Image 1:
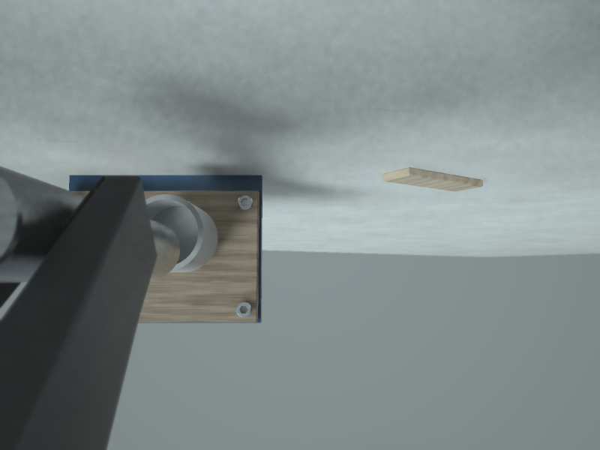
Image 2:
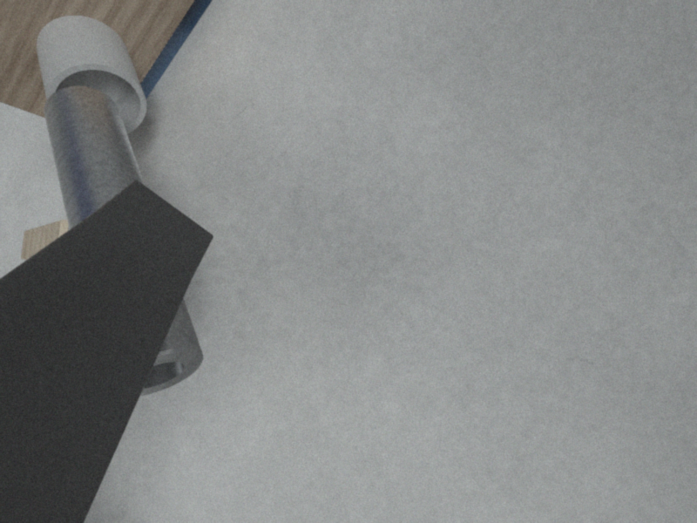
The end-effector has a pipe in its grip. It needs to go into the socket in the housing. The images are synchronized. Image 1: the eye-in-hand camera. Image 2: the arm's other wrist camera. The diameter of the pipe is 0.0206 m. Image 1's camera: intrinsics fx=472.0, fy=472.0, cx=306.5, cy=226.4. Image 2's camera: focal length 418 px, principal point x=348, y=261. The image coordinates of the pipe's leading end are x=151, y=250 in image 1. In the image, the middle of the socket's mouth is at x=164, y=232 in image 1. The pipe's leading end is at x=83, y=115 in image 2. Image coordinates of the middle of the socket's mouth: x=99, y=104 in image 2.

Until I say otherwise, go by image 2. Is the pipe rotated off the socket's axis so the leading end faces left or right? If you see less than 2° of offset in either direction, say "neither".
neither
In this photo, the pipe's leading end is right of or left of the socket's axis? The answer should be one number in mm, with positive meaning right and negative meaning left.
-5.5
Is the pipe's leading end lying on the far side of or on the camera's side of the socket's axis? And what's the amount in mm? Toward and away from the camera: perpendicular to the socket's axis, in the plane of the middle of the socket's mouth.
5.0 mm to the camera's side
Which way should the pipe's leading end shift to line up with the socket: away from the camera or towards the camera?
away
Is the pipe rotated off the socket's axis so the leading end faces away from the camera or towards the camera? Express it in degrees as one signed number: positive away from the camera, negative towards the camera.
0.2
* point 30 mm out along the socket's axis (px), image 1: x=136, y=224
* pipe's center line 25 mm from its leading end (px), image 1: x=123, y=246
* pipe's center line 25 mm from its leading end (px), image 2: x=98, y=168
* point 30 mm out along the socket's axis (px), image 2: x=117, y=163
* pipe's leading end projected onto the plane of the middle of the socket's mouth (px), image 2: x=77, y=92
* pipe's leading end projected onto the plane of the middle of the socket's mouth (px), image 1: x=161, y=252
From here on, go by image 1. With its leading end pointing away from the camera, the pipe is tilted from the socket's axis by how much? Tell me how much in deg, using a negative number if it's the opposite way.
-0.6
